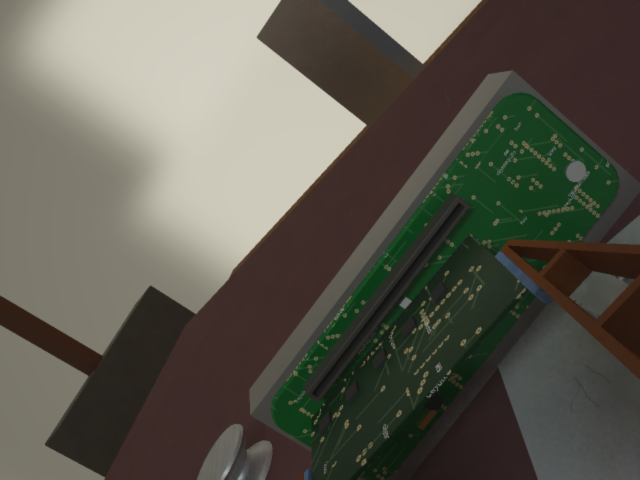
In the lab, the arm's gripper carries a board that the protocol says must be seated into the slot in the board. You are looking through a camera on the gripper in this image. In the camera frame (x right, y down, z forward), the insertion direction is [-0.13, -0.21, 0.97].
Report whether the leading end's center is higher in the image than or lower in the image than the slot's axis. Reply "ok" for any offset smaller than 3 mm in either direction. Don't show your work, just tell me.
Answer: Lower

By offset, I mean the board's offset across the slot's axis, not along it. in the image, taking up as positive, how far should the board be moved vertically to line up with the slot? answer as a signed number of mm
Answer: +6.4 mm

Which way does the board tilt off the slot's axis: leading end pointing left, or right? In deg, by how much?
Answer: 7 degrees right

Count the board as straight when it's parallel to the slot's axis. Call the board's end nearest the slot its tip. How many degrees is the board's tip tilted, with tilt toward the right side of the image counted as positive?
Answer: 7°

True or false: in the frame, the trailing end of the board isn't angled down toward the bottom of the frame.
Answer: False

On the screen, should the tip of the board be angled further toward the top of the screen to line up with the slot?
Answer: No
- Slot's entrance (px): [386, 301]
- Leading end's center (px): [389, 330]
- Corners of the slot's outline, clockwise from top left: [457, 204], [463, 208], [319, 395], [313, 391]
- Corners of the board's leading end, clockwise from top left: [466, 237], [470, 240], [318, 416], [314, 413]
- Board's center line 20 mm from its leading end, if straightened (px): [406, 355]
